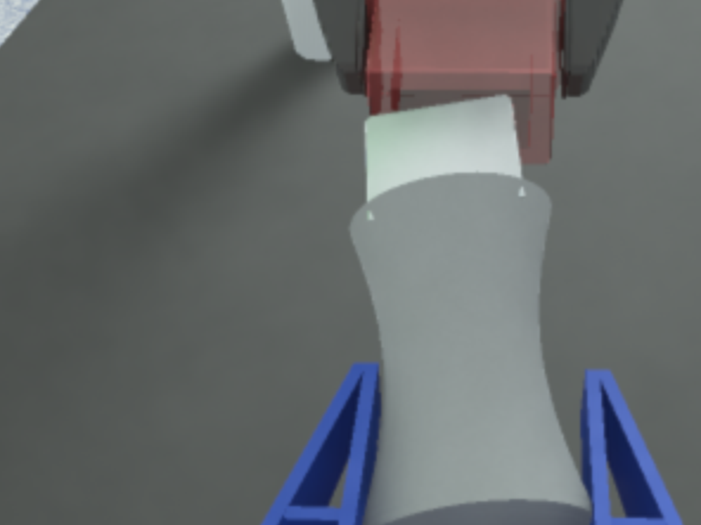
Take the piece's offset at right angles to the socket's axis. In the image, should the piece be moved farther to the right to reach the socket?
Yes
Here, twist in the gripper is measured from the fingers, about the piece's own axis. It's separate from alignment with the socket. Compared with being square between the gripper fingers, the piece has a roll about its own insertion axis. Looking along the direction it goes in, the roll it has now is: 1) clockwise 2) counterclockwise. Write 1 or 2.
2
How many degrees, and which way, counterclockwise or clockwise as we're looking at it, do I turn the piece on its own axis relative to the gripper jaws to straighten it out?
8.1 degrees clockwise
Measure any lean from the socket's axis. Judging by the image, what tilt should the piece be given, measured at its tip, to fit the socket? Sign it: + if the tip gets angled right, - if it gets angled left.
6.1°
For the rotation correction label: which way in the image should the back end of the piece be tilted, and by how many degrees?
Left, 6.1°
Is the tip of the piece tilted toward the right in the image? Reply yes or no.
no
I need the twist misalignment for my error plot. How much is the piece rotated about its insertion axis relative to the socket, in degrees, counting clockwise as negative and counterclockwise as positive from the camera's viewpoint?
7.1°
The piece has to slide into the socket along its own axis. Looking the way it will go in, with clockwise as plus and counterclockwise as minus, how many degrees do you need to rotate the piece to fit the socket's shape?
+7.1°
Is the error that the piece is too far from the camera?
No
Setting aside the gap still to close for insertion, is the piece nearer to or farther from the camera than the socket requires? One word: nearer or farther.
nearer
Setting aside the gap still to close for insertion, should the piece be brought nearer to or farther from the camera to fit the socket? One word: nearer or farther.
farther
